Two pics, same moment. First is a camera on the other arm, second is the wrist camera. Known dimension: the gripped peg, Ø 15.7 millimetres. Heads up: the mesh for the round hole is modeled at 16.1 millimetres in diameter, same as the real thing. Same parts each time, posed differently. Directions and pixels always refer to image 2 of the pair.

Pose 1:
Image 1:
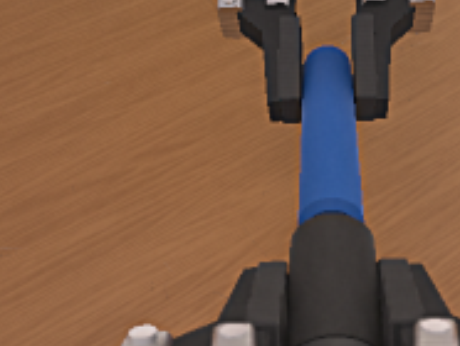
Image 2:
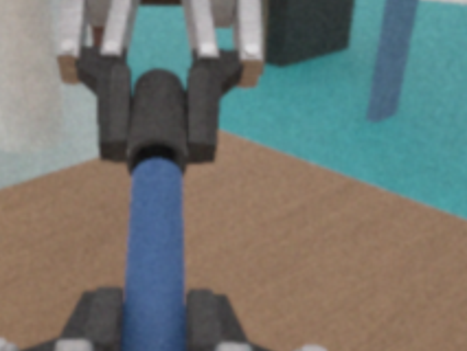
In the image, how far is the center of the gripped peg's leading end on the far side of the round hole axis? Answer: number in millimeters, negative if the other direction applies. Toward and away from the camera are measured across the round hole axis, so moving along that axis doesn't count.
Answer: -0.1
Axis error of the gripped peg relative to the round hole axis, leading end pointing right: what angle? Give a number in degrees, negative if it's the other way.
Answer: 0
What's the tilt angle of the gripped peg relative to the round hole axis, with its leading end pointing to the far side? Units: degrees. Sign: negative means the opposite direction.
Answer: 0

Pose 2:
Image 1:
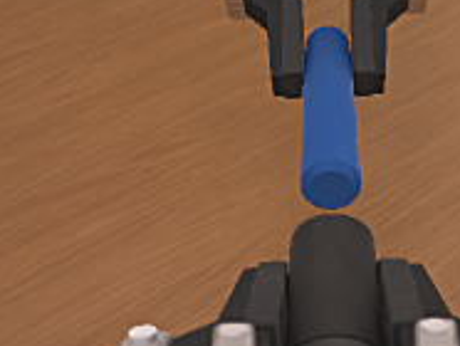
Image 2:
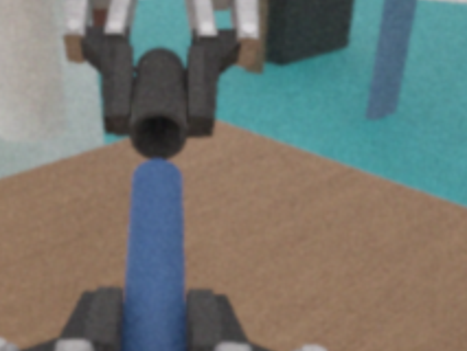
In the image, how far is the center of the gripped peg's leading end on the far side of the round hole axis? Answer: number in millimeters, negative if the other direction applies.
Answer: 0.0
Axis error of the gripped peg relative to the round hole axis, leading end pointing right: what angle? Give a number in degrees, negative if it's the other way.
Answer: 0
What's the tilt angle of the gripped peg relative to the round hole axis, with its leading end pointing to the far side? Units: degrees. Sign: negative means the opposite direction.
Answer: 0

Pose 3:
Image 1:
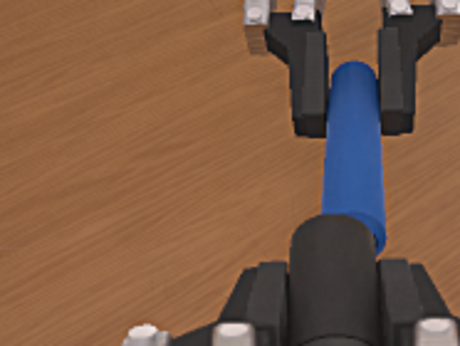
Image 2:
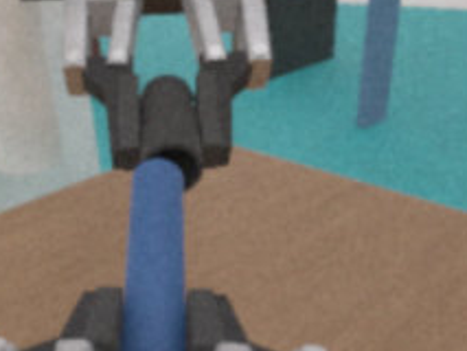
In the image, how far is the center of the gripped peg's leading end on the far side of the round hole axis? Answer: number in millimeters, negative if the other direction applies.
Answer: 0.7
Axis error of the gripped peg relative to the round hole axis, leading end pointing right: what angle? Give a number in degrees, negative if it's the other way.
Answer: 3
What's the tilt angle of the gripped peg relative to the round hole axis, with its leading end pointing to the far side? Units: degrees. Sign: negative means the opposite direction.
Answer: -2

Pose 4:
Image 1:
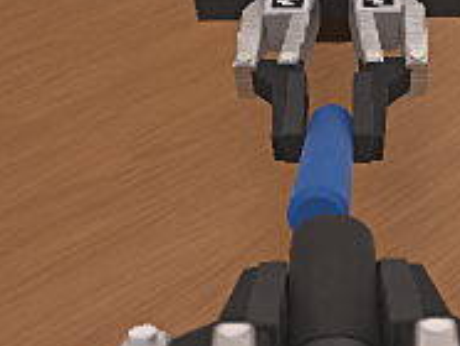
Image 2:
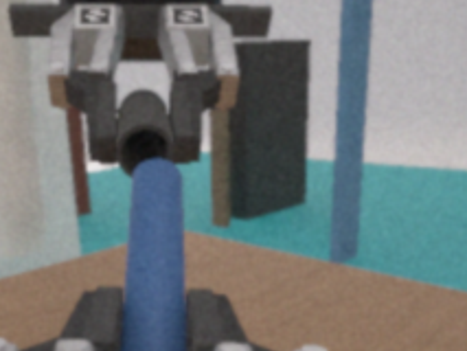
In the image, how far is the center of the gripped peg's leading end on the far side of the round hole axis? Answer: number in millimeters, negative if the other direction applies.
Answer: 2.8
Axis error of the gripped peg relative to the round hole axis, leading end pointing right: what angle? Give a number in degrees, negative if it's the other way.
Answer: 4
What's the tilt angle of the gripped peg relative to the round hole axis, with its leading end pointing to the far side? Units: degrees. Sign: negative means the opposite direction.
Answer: -15

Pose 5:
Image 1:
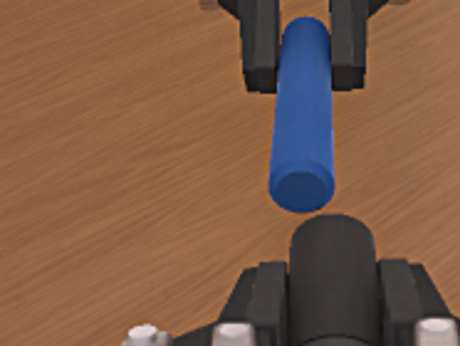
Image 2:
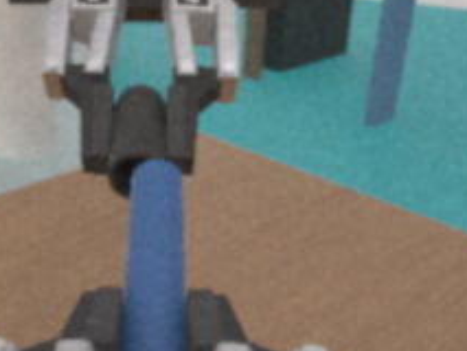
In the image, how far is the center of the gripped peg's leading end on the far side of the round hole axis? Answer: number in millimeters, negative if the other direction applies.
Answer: -8.3
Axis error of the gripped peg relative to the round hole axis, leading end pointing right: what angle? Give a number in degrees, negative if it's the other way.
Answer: 0
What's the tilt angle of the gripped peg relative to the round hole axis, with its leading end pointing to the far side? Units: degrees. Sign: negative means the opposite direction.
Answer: 0

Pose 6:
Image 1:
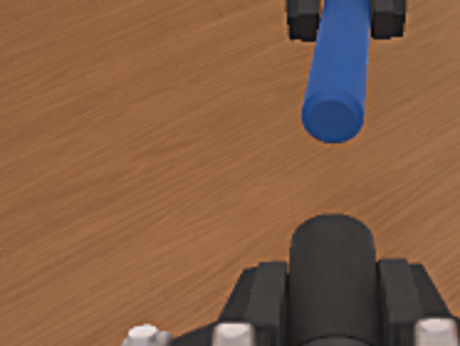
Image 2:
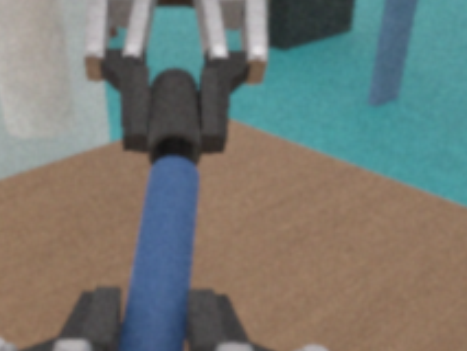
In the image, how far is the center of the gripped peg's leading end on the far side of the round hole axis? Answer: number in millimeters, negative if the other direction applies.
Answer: -15.1
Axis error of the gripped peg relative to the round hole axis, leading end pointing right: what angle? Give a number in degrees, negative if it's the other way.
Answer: 5
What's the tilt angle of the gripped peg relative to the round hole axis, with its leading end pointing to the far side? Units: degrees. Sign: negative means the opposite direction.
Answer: 0
